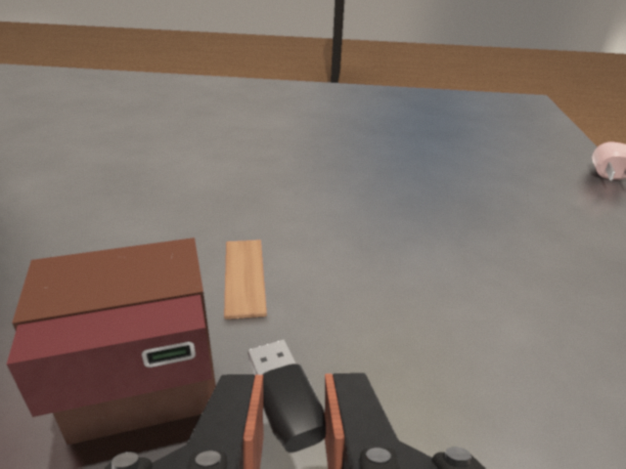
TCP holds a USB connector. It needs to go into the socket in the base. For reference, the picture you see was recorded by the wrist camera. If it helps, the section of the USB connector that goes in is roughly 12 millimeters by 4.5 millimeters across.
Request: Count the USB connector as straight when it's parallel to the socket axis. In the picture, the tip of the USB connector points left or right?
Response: left
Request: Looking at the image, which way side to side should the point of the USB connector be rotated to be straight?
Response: Right
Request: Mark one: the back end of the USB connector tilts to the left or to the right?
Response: right
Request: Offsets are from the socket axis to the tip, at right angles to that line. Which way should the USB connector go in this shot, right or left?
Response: It should go left.
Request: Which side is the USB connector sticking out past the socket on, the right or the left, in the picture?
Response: right
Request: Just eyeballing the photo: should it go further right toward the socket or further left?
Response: It should go further left.
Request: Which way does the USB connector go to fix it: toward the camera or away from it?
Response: Toward the camera, 4.9 mm.
